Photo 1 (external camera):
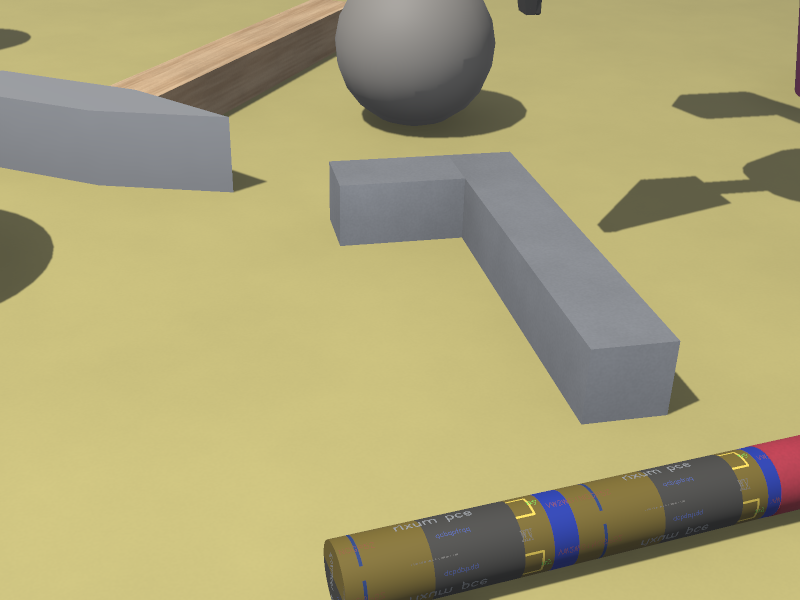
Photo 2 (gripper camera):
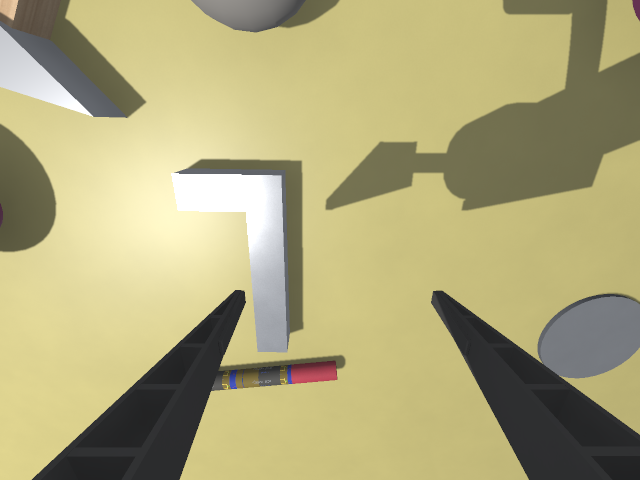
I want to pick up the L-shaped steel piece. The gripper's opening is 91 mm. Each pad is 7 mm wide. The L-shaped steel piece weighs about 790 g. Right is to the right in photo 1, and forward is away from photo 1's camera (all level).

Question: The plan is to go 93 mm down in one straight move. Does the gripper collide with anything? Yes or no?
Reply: Yes
